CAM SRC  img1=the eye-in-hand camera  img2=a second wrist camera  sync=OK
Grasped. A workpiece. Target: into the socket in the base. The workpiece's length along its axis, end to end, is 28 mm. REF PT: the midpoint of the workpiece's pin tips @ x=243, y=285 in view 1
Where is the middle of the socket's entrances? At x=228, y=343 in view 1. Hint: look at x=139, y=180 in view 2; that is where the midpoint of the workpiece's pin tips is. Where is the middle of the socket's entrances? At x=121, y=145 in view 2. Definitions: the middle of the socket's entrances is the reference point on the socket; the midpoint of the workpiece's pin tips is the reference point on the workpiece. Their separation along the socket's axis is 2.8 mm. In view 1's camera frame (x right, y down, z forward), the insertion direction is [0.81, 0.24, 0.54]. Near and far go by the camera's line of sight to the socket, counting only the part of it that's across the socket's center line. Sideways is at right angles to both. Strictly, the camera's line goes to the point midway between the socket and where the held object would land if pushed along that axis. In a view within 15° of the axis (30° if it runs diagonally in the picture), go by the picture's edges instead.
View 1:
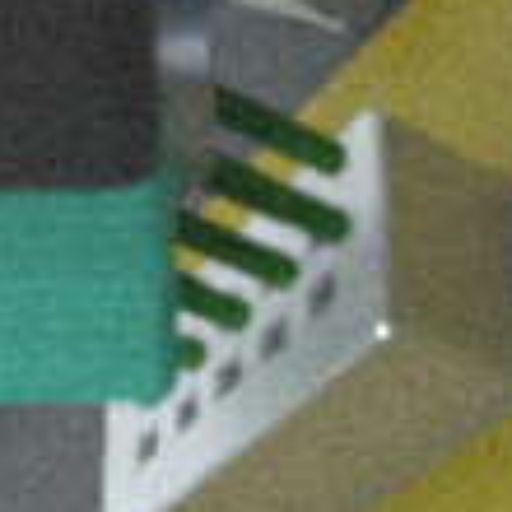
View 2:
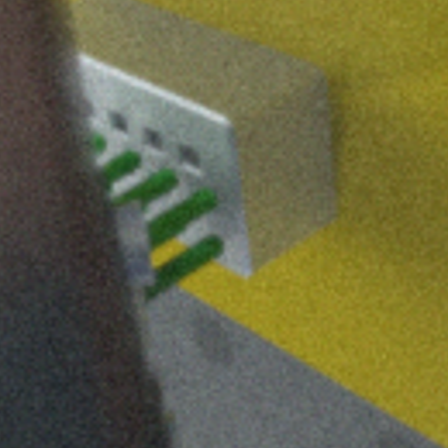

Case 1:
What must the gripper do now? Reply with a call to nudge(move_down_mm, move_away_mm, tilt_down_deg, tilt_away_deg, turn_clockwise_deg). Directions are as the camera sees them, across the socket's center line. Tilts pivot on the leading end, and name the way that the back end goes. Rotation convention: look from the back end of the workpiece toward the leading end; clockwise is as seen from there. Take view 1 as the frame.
nudge(3.8, 4.4, 0, 0, 0)
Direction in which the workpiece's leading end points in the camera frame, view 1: [0.81, 0.24, 0.54]
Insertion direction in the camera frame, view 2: [0.82, -0.40, 0.41]
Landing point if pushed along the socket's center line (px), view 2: x=160, y=167
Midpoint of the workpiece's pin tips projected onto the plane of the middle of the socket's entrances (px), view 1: x=279, y=300
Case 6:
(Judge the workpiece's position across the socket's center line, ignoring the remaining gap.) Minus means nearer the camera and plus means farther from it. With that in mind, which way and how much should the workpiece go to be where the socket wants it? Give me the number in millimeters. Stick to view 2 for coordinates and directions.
+4.4 mm
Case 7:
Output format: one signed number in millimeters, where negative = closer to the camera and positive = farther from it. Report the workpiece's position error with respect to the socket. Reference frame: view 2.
-4.4
